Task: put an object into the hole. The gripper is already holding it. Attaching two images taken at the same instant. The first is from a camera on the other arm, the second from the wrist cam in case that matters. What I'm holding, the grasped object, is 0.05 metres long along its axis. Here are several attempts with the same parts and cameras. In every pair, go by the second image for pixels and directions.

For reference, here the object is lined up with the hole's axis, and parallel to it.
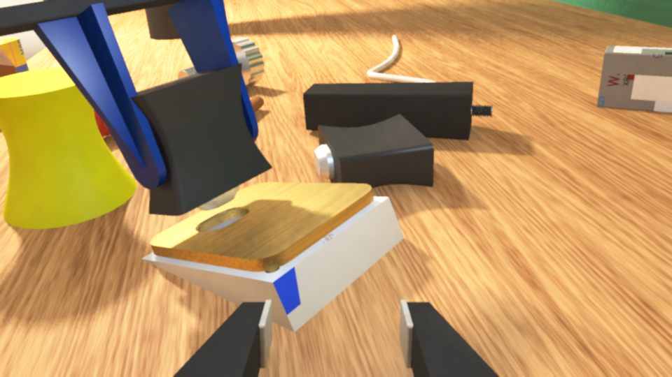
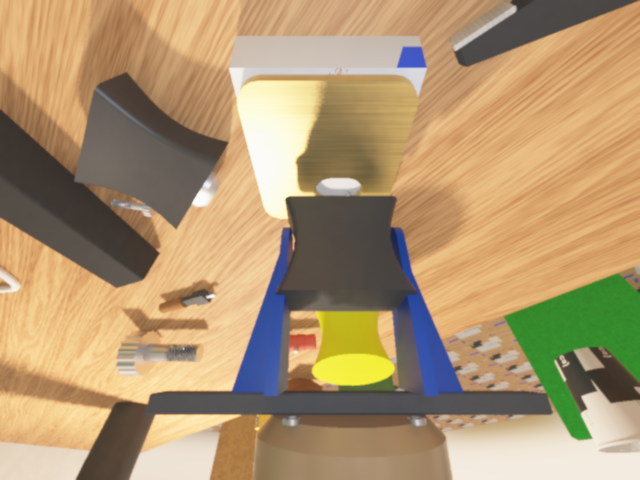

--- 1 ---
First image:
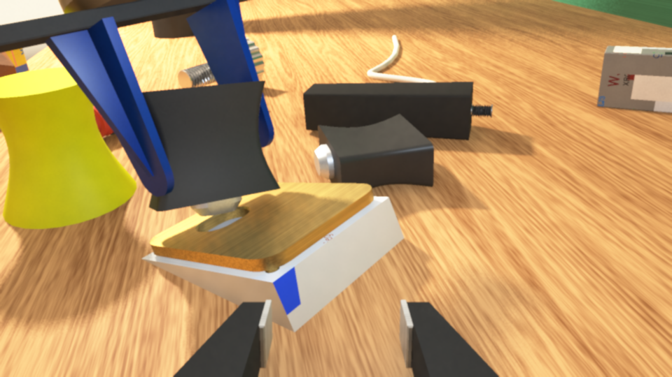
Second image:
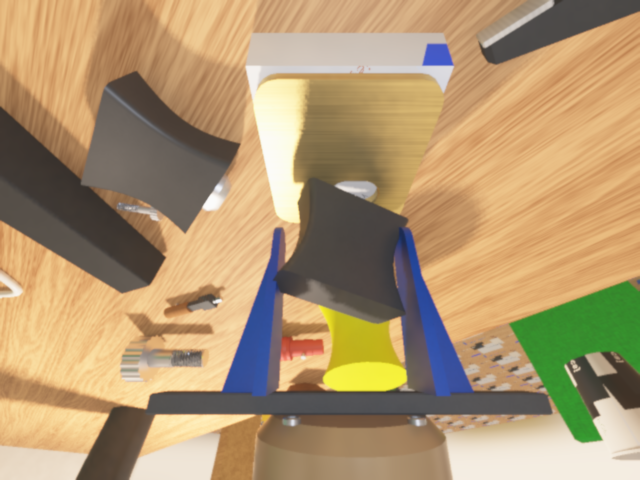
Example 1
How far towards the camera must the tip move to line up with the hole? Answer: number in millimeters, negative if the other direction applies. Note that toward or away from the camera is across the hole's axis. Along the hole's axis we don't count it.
2.2

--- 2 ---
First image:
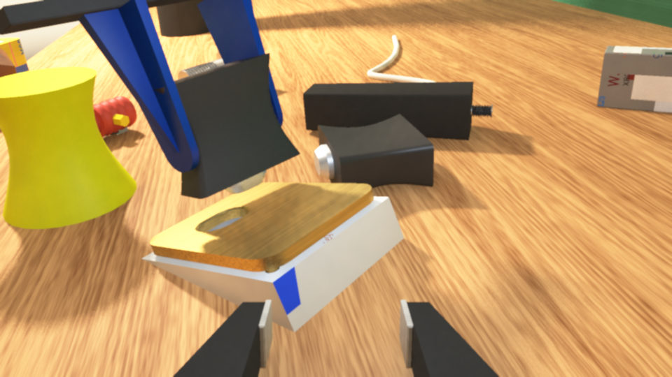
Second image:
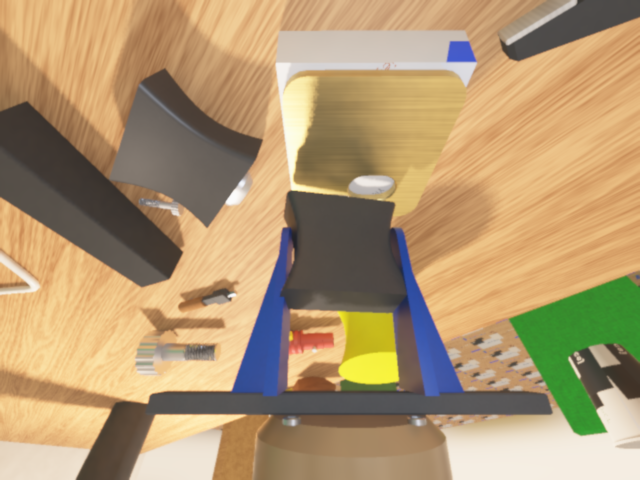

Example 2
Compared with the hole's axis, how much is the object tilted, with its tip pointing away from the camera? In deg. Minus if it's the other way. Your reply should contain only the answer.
-1

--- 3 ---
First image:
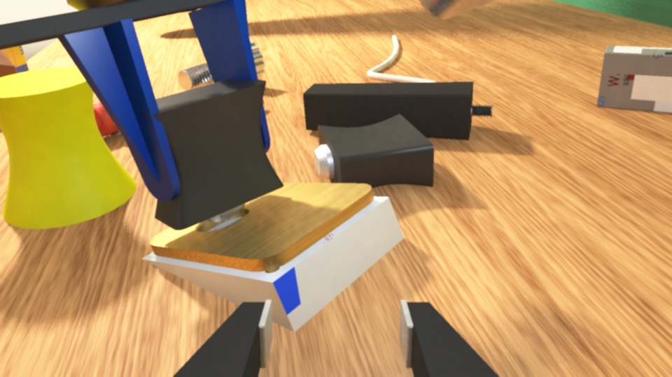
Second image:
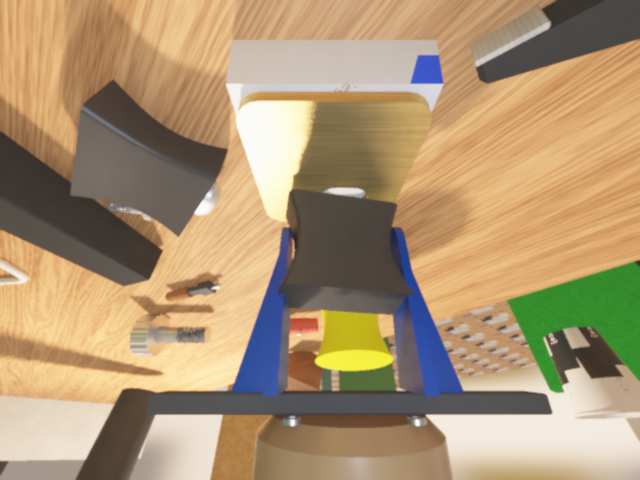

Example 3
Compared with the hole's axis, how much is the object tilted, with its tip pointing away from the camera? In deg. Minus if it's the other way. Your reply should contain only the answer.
9

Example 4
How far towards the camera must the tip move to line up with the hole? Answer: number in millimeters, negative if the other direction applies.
0.6
